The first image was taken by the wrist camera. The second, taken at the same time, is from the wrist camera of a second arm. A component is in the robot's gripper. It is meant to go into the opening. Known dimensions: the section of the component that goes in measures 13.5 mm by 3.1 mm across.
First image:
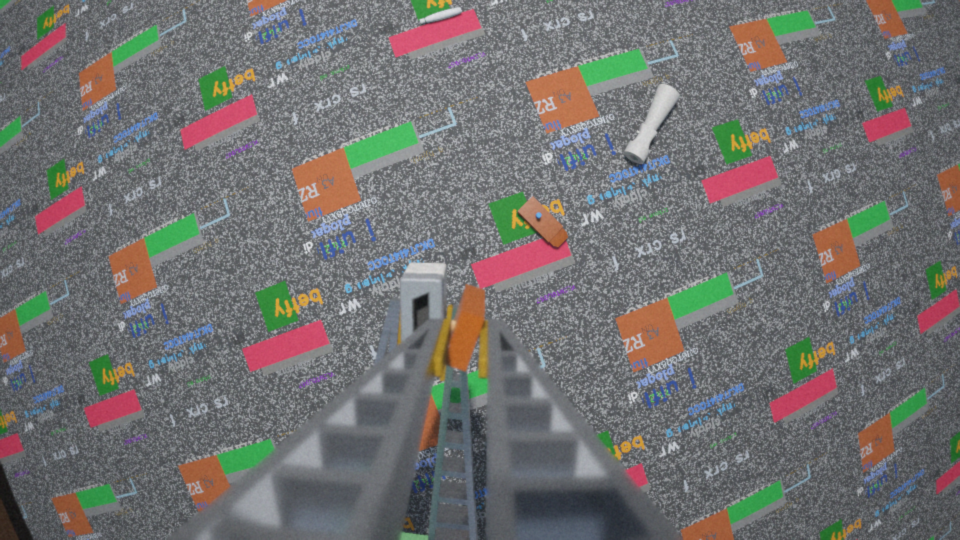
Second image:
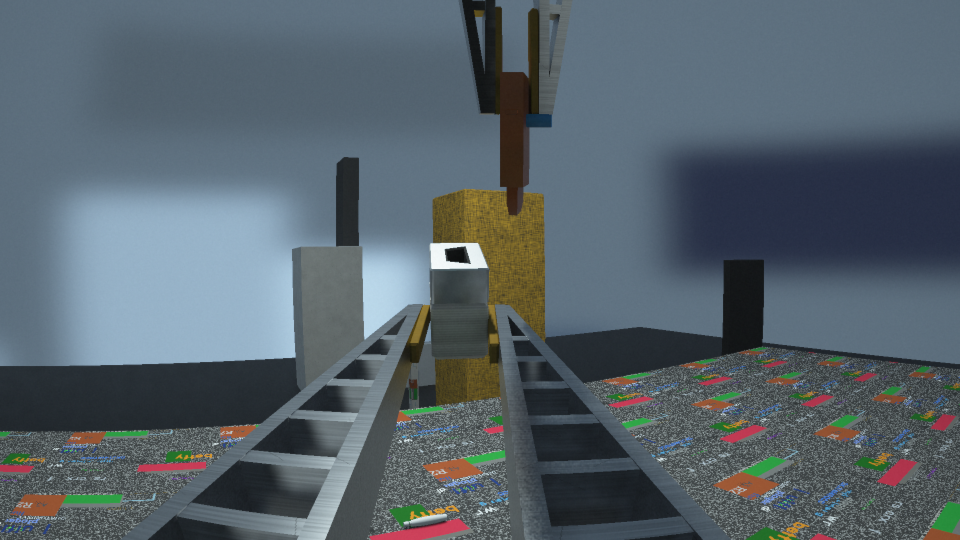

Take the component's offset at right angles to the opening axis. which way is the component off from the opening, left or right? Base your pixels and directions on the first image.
right
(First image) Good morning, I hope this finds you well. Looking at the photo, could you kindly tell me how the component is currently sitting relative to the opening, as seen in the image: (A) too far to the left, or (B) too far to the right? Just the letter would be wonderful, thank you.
B
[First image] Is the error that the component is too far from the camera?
No
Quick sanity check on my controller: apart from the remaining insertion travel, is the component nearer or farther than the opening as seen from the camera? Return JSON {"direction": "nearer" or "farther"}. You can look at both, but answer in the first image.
{"direction": "nearer"}
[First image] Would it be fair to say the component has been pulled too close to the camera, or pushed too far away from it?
pulled
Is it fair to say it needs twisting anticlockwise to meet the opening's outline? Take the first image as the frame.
Yes
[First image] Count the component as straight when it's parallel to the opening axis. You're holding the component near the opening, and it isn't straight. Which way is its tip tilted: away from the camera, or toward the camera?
away
